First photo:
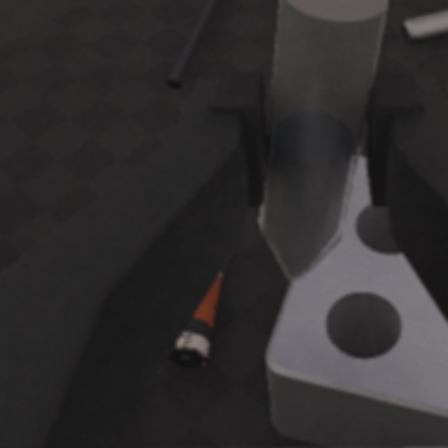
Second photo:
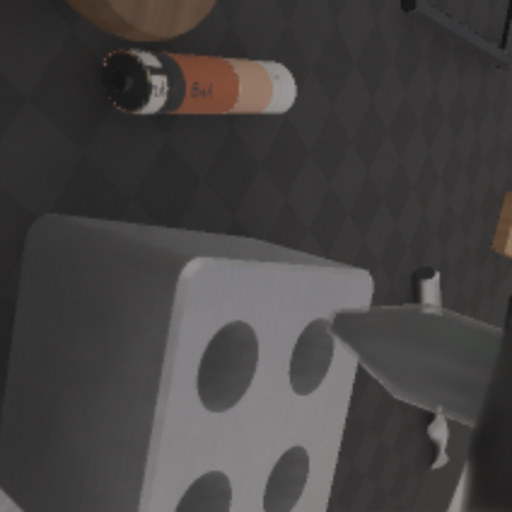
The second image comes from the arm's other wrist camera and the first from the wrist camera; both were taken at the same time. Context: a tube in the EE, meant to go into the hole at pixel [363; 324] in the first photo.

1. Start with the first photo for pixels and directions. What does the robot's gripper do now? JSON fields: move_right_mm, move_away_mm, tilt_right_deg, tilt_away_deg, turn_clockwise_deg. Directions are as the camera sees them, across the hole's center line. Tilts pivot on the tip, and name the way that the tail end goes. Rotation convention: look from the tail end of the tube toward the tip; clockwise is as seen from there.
{"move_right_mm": 15.0, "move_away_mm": 0.9, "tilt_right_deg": -6, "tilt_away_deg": -6, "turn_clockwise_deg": 0}
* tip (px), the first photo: (295, 273)
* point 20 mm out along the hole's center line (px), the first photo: (367, 273)
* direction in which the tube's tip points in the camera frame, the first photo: [-0.11, 0.77, 0.62]
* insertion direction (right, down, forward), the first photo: [0.00, 0.71, 0.70]
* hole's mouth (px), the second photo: (229, 367)
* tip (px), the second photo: (332, 320)
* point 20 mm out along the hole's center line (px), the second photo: (325, 397)
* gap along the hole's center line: 20.7 mm
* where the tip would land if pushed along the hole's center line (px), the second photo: (227, 289)
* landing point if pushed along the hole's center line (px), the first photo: (297, 326)
